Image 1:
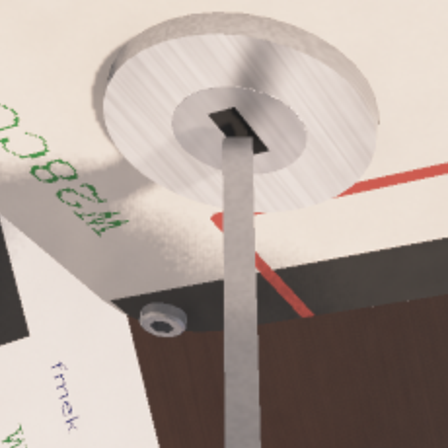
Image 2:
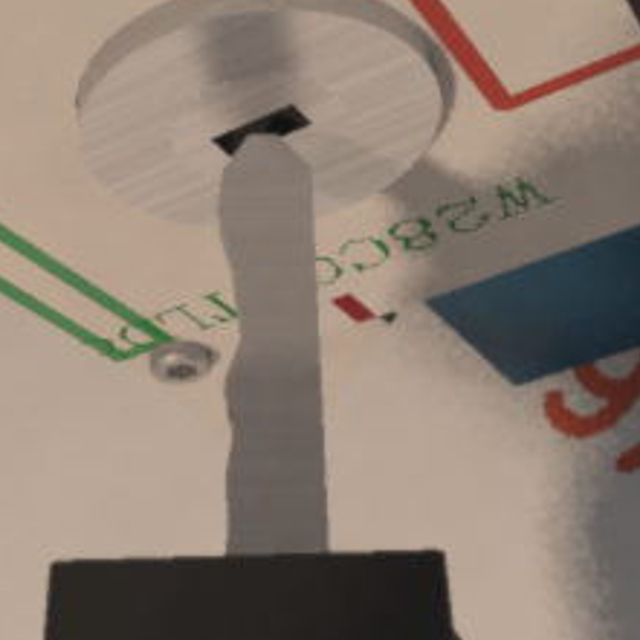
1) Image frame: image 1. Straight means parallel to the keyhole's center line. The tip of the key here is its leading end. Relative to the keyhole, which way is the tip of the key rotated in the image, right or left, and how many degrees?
Left, 7.9 degrees

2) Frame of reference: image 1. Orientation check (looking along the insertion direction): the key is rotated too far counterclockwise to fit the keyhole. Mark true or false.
False

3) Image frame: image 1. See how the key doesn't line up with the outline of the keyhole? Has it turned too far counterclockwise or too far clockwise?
clockwise

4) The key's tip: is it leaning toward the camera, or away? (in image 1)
away

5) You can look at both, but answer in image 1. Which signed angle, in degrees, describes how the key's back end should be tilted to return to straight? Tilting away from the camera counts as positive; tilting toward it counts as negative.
+5.7°

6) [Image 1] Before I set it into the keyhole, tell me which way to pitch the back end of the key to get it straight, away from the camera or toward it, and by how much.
Away from the camera by 5.7°
